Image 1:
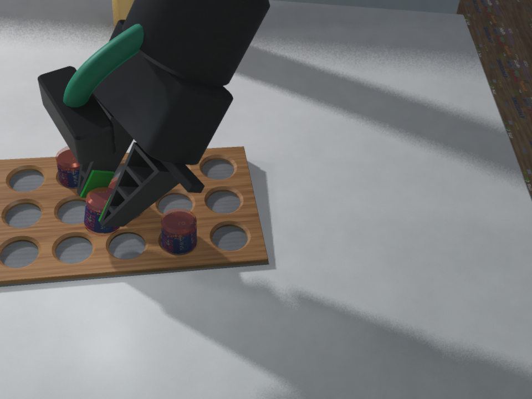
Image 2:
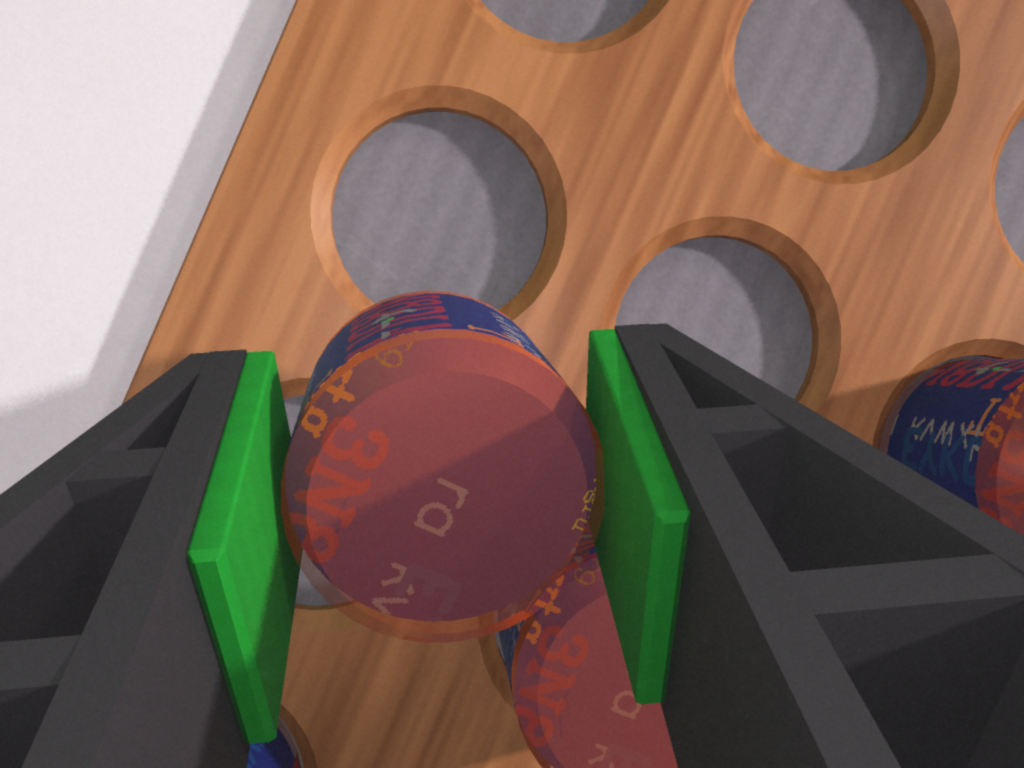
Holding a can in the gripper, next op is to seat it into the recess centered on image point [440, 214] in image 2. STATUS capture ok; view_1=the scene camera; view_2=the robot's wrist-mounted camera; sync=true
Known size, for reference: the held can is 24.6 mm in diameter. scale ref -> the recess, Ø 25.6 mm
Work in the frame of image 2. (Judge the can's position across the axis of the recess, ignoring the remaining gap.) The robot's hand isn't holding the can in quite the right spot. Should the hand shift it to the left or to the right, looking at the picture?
It should shift it to the right.
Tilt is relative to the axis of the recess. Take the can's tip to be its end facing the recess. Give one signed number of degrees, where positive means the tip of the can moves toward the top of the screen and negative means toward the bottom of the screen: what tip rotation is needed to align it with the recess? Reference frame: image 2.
-13
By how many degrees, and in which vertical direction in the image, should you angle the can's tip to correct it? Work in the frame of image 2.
13° down
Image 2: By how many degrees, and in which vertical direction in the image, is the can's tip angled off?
13° up
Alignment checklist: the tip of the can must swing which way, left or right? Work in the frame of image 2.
right
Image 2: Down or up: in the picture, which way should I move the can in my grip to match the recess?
up
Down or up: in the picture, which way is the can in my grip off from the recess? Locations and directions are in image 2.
down
